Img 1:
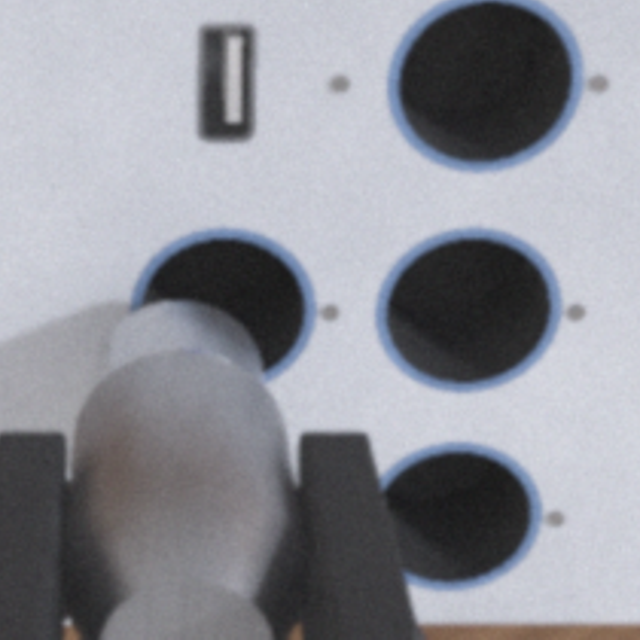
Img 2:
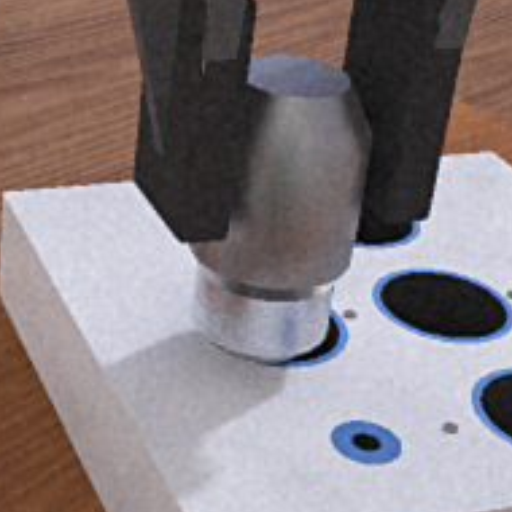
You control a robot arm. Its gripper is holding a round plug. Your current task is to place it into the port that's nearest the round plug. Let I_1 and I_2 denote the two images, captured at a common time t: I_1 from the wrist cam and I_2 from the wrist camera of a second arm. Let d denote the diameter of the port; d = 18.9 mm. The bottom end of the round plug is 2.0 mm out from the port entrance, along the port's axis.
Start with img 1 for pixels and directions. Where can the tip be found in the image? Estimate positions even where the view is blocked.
(177, 360)
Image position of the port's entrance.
(223, 311)
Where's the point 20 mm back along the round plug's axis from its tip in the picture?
(181, 487)
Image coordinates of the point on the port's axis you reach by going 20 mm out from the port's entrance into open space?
(234, 430)
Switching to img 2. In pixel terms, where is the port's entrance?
(274, 325)
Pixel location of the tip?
(256, 336)
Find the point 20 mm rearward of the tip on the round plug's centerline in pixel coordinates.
(275, 207)
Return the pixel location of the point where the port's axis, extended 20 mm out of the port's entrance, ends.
(292, 200)
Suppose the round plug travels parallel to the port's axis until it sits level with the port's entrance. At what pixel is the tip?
(254, 348)
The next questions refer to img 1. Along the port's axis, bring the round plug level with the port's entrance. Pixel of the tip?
(177, 349)
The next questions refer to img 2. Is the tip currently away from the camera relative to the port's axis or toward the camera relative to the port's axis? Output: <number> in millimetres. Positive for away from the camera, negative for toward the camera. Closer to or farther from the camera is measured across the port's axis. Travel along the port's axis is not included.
-6.8
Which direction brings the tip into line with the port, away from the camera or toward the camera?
Away
